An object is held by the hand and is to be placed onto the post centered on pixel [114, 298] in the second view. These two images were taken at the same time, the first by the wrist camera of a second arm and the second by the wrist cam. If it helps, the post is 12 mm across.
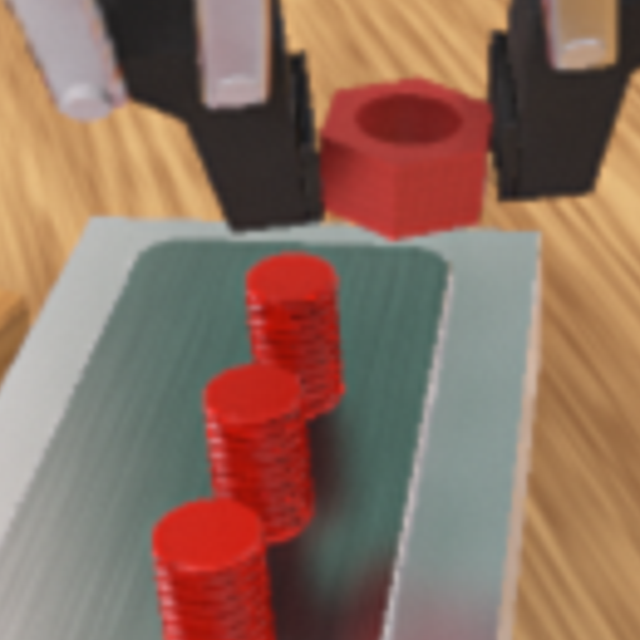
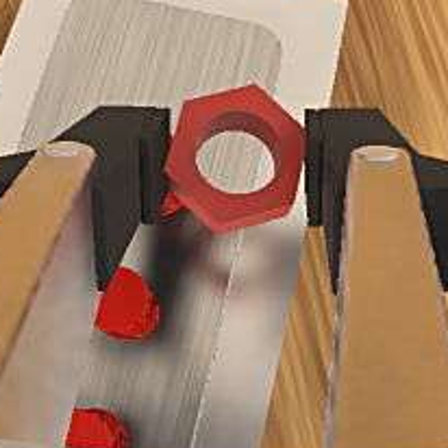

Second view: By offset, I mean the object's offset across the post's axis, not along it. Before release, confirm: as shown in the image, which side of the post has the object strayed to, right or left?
Right

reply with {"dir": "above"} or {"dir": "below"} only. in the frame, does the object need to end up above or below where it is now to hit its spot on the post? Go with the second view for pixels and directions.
{"dir": "below"}

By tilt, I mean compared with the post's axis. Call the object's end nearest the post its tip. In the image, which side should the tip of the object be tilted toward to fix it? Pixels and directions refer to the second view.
Right

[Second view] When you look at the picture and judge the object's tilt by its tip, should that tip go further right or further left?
The tip should go further right.

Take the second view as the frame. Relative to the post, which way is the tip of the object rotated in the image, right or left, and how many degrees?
Left, 3 degrees
